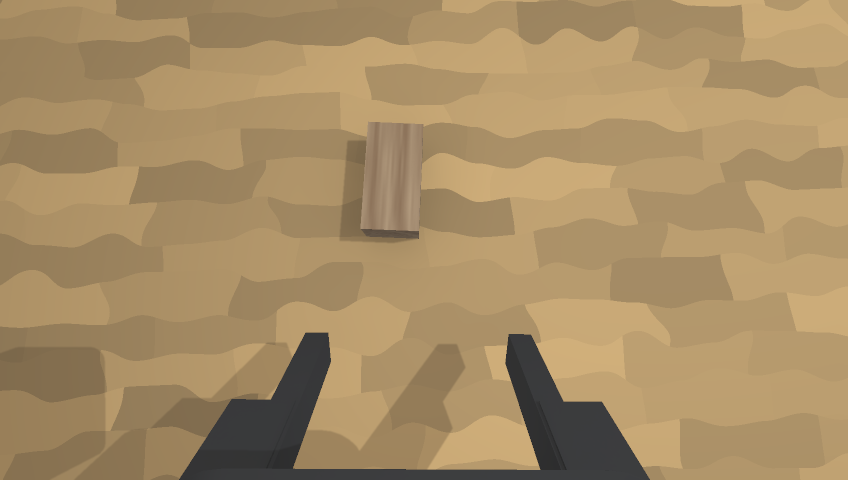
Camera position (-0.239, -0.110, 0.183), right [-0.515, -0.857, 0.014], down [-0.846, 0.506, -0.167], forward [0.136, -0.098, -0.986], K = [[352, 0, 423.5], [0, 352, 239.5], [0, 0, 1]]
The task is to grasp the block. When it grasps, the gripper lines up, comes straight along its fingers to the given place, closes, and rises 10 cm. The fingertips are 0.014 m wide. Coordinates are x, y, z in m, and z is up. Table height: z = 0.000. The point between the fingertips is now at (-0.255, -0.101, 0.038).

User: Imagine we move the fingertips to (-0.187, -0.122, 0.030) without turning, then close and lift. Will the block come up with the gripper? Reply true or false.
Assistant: false

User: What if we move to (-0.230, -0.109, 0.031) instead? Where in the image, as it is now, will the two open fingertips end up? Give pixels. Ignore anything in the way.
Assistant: (325, 282) and (488, 284)

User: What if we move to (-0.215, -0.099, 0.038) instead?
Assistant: (280, 261) and (450, 263)

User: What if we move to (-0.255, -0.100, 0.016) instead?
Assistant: (341, 340) and (494, 341)

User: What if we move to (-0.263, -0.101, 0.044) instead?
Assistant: (336, 366) and (521, 367)

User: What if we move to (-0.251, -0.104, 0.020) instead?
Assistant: (342, 329) and (497, 330)
